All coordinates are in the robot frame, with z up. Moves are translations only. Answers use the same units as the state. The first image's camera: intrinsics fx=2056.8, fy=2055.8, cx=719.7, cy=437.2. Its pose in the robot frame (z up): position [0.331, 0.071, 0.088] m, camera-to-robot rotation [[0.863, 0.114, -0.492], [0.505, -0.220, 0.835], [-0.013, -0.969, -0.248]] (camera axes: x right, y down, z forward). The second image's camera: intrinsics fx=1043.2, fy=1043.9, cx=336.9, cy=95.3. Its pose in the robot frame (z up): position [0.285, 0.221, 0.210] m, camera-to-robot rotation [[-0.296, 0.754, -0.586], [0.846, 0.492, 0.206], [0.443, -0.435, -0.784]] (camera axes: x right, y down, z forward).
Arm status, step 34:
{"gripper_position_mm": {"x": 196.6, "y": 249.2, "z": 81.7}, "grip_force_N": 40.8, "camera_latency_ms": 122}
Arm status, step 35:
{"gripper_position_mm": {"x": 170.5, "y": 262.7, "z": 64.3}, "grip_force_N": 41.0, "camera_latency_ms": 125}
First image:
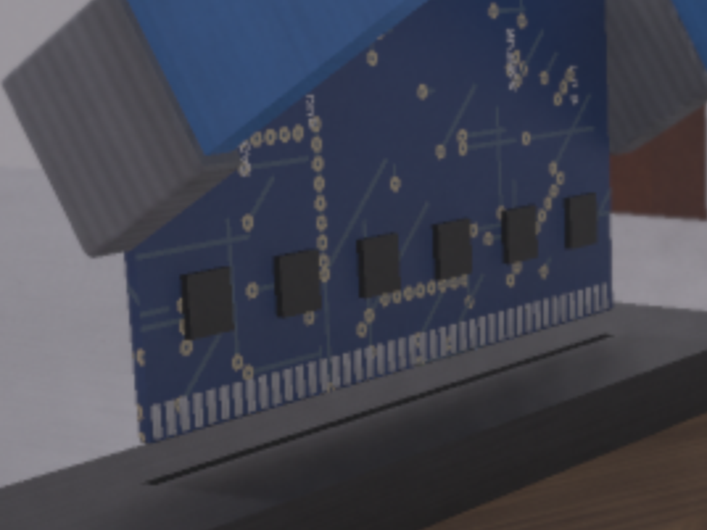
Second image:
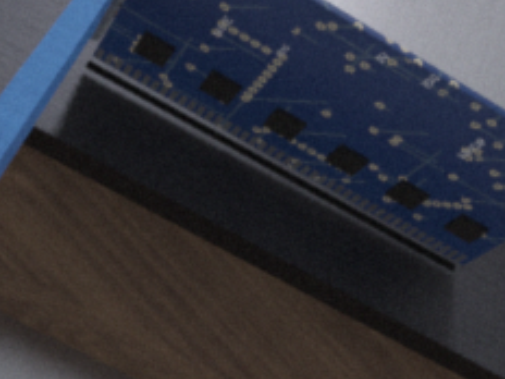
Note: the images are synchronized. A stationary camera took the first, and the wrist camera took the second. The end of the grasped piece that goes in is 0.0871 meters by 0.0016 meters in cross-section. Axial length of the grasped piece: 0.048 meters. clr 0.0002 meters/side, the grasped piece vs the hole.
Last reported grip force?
41.0 N
